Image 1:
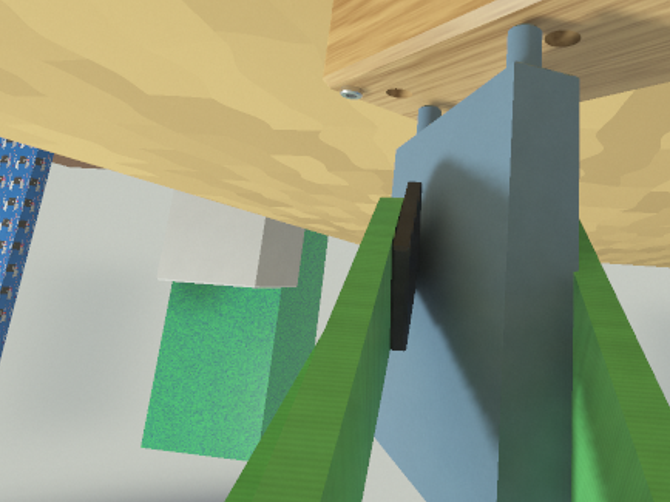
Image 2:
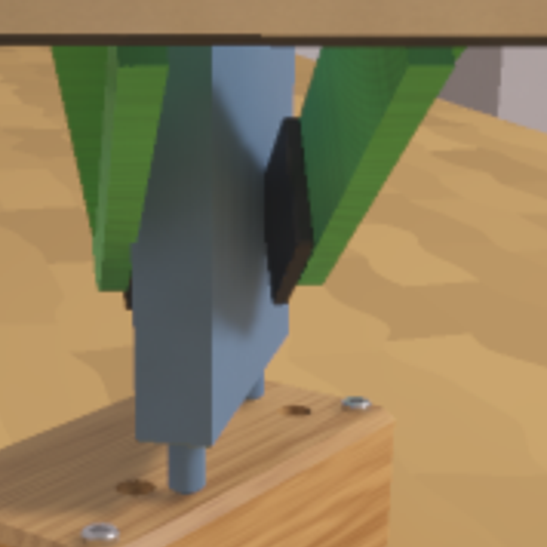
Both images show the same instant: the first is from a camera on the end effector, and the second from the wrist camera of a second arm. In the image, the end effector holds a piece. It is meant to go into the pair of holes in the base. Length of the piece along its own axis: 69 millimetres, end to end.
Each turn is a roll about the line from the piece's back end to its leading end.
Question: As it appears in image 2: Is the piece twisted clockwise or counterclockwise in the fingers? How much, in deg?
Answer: 22 deg clockwise

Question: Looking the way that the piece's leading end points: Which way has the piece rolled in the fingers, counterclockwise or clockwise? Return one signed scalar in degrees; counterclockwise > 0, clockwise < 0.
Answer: -22
